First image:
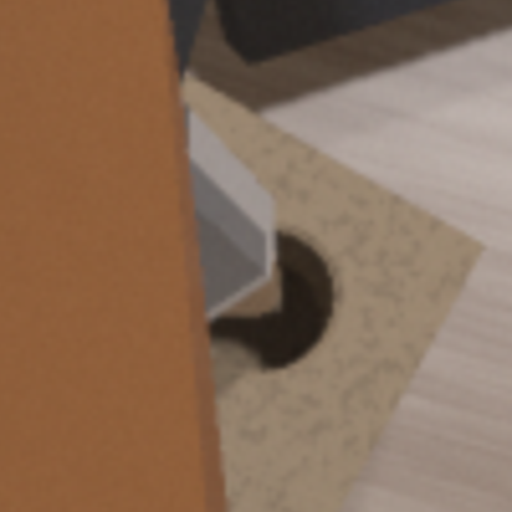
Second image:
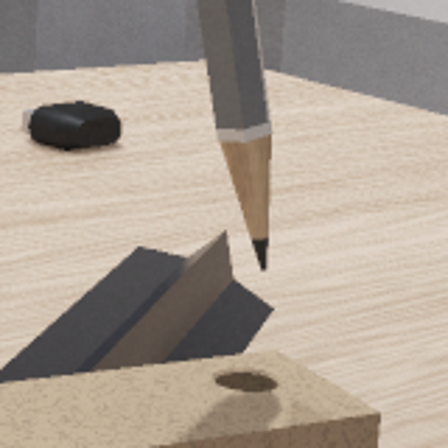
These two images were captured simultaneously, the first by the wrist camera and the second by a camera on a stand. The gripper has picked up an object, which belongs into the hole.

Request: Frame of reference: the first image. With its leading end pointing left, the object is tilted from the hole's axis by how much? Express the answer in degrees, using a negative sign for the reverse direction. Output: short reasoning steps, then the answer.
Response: Leading end at [274, 306]
10 mm back along its center line: [242, 277]
If it were straight, that would be at [277, 297]
The difference has a component of 35.5 px left
At about 17.22 px/mm, that's 35.5 / 17.22 = 2.1 mm
Its top leans asin(2.1 / 10) = 12° that way, so its leading end points right
Final answer: -12
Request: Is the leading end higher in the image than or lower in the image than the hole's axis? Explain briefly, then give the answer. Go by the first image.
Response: Leading end at [274, 306], hole at [265, 300]
Gap along the axis ≈ 16.9 mm
Pushed straight in, it lands at [271, 318]
Its miss has a component of 17.8 px toward the bottom of the picture
Scale that way ≈ 15.51 px/mm
Offset = 17.8 / 15.51 = 1.1 mm
Final answer: Lower
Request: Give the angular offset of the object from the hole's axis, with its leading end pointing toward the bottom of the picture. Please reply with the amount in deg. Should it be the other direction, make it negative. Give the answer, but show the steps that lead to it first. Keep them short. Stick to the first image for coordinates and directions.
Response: Leading end at [274, 306]
10 mm back along its center line: [242, 277]
If it were straight, that would be at [277, 297]
The difference has a component of 19.9 px toward the top of the picture
At about 17.75 px/mm, that's 19.9 / 17.75 = 1.1 mm
Its top leans asin(1.1 / 10) = 6° that way, so its leading end points toward the bottom of the picture
Final answer: 6
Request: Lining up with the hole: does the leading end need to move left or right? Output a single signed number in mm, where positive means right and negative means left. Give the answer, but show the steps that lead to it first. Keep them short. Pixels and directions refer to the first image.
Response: Leading end at [274, 306], hole at [265, 300]
Gap along the axis ≈ 16.9 mm
Pushed straight in, it lands at [271, 318]
Its miss has a component of 6.6 px right
Scale that way ≈ 15.0 px/mm
Offset = 6.6 / 15.0 = 0.4 mm
Final answer: -0.4
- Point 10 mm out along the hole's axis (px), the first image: [267, 292]
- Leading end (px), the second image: [264, 269]
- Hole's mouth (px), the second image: [247, 379]
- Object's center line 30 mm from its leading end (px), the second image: [235, 67]
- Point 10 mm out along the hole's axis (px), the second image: [252, 314]
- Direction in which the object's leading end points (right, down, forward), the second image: [0.11, 0.90, 0.42]
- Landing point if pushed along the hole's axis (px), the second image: [255, 380]
